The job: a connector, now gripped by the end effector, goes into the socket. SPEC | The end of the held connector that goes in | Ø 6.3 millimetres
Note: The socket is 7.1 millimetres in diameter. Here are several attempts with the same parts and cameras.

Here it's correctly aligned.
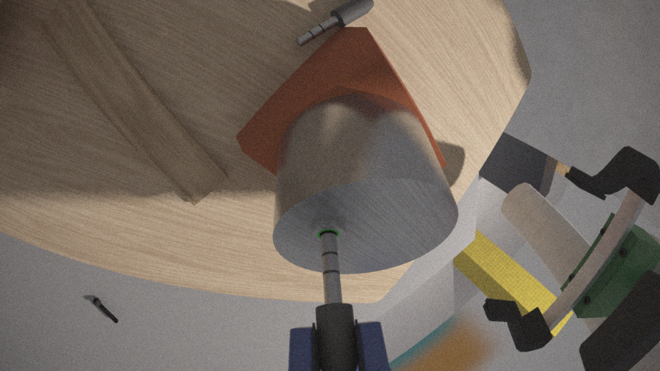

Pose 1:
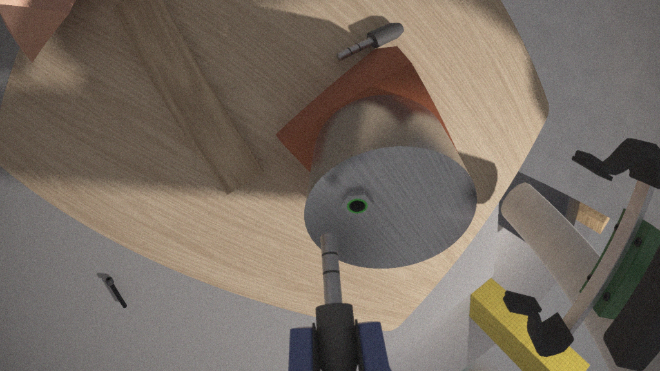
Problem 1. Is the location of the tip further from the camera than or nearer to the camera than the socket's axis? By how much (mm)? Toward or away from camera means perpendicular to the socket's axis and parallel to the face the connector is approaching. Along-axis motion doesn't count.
further, 2 mm
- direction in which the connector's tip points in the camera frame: [-0.08, -0.78, 0.63]

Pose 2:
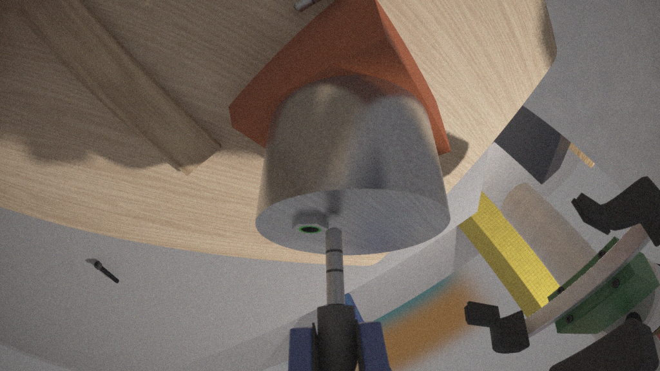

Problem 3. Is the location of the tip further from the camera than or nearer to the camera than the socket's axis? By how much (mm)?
nearer, 1 mm
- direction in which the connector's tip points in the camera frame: [-0.03, -0.84, 0.53]

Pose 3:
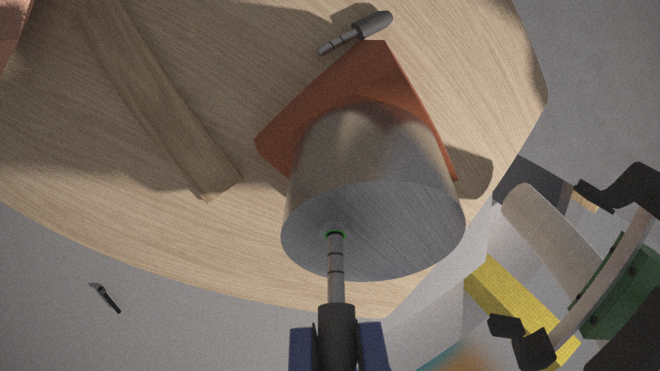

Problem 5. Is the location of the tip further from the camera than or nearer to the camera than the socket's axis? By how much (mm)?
0 mm
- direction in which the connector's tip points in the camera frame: [-0.01, -0.76, 0.65]

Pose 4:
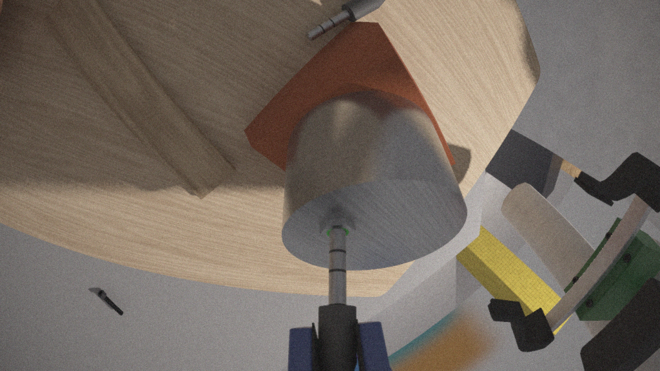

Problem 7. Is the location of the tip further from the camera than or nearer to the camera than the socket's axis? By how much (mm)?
nearer, 4 mm
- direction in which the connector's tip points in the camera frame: [0.01, -0.84, 0.54]

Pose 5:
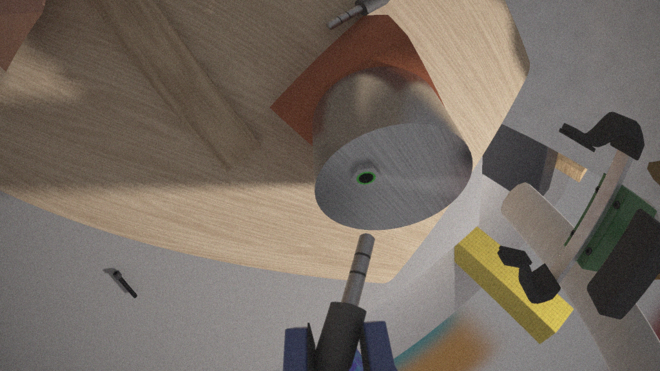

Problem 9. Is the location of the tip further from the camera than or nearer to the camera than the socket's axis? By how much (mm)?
nearer, 1 mm
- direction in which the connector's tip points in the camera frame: [0.28, -0.76, 0.58]
